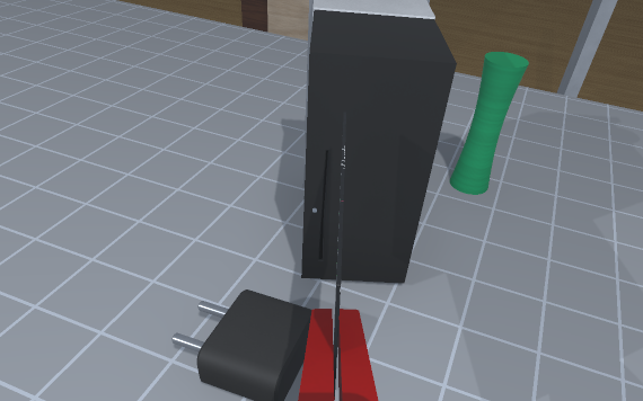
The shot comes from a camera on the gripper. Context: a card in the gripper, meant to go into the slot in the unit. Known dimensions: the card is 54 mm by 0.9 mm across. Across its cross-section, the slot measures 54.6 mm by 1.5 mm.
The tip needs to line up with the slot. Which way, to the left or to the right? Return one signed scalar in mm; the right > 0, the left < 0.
-7
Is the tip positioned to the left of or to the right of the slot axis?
Right
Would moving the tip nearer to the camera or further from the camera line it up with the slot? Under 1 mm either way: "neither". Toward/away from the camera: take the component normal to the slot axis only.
Further
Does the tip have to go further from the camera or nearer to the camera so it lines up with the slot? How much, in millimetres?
Further, 21 mm
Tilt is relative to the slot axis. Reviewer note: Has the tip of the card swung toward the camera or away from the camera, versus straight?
The tip has swung 2° away from the camera.
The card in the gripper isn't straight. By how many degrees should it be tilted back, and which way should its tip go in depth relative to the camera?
2°, tip toward the camera
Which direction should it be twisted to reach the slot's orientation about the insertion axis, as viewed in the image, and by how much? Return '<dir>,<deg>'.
clockwise,2
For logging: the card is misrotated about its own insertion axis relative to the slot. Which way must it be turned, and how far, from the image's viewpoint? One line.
clockwise 2 degrees
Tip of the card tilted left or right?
Right
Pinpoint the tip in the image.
(341, 184)
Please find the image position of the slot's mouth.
(324, 210)
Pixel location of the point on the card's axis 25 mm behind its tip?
(340, 223)
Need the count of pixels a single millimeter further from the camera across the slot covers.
2.0
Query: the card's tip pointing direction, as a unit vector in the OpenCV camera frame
[0.03, -0.66, 0.75]
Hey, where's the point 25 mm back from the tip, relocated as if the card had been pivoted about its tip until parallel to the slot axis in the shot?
(342, 225)
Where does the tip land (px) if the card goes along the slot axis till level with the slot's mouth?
(341, 165)
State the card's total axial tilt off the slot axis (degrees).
3 degrees
